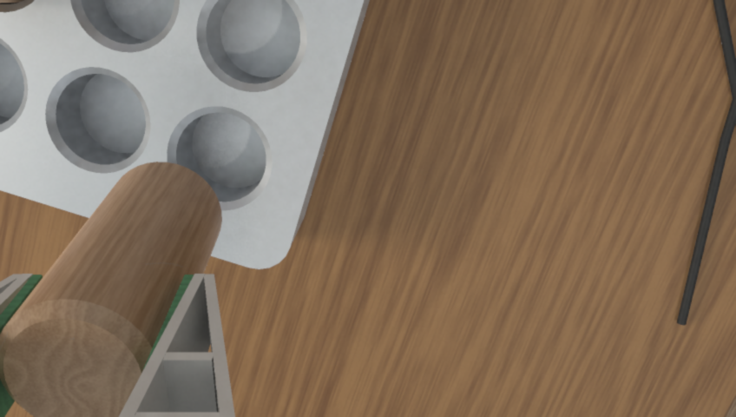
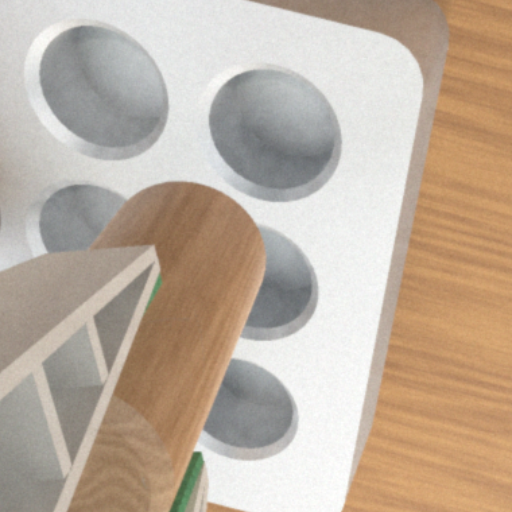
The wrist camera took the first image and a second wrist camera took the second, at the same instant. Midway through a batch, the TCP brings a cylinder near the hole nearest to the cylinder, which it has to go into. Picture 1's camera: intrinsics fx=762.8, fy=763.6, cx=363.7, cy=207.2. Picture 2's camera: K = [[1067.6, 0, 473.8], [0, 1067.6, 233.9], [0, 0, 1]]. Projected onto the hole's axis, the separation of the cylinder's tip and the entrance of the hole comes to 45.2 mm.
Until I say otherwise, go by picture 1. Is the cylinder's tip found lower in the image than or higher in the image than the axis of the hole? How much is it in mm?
lower, 2 mm
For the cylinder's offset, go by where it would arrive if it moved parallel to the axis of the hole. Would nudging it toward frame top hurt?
No
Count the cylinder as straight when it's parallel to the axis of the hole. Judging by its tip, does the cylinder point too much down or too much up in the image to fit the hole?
up
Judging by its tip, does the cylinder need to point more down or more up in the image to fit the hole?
down
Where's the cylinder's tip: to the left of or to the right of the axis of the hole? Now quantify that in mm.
left, 1 mm
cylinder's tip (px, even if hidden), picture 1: x=168, y=210
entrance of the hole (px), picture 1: x=219, y=159
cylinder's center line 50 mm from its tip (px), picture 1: x=94, y=340
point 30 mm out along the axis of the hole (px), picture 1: x=189, y=186
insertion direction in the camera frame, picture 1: [0.06, -0.27, 0.96]
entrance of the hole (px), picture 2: x=268, y=134
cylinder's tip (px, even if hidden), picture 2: x=190, y=248
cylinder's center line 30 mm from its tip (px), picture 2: x=135, y=344
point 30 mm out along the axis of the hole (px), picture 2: x=213, y=203
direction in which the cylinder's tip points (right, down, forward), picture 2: [0.00, -0.41, 0.91]
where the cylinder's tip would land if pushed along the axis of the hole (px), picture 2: x=277, y=136
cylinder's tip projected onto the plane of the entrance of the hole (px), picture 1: x=217, y=165
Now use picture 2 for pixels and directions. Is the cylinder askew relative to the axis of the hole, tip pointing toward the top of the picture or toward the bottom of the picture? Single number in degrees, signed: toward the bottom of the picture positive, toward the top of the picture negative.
4
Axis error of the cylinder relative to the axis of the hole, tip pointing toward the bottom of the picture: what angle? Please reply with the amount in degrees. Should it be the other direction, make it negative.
4
